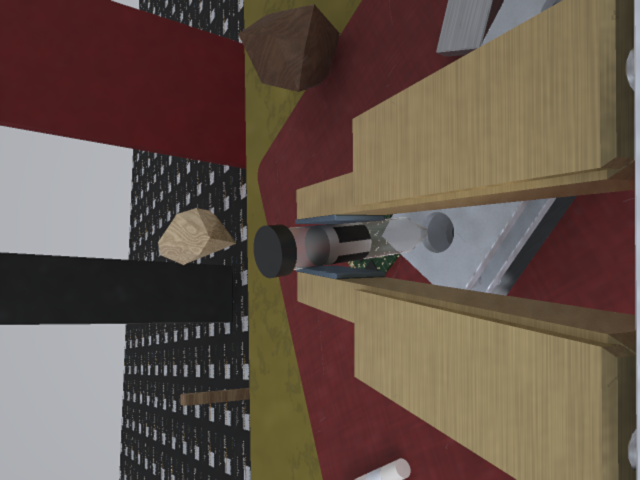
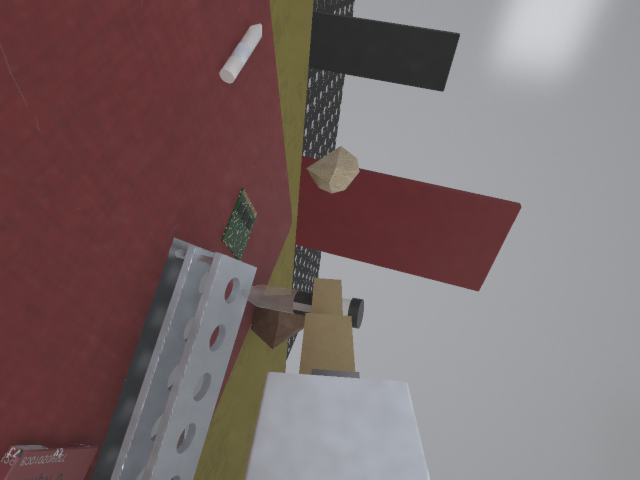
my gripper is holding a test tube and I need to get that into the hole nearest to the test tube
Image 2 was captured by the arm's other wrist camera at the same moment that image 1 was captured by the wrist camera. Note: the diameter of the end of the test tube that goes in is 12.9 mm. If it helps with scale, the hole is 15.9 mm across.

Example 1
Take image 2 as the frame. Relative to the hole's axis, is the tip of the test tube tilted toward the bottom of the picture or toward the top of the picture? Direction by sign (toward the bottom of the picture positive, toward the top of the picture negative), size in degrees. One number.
5
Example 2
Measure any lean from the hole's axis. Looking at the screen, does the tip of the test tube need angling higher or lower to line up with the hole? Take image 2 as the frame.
Higher
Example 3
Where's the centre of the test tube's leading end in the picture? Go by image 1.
[425, 232]
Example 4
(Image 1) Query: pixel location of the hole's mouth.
[436, 232]
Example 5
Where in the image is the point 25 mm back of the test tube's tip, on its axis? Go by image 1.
[378, 238]
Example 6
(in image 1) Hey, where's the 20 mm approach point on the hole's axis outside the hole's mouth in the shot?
[402, 232]
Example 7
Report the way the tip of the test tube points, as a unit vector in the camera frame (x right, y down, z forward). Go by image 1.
[0.78, -0.09, 0.62]
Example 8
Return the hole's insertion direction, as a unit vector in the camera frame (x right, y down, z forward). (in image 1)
[0.77, -0.01, 0.64]
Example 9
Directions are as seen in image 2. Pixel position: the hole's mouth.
[232, 290]
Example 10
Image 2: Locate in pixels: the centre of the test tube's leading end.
[241, 292]
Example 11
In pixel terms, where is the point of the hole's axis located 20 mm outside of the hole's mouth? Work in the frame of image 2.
[262, 299]
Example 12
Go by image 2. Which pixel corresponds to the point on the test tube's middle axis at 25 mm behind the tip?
[281, 299]
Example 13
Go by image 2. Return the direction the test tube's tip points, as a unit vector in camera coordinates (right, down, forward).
[-0.94, -0.12, 0.31]
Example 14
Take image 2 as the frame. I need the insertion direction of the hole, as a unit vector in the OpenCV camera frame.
[-0.93, -0.21, 0.31]
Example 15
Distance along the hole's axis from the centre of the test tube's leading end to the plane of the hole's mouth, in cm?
0.6 cm
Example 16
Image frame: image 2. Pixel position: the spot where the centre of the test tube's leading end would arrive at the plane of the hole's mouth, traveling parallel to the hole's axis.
[233, 289]
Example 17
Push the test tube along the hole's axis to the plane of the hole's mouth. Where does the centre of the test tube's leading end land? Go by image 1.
[434, 232]
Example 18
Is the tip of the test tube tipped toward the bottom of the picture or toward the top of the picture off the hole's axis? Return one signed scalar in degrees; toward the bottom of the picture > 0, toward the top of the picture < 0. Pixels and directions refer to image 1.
-5
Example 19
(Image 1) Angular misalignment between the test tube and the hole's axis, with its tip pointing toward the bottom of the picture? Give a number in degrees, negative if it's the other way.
-5
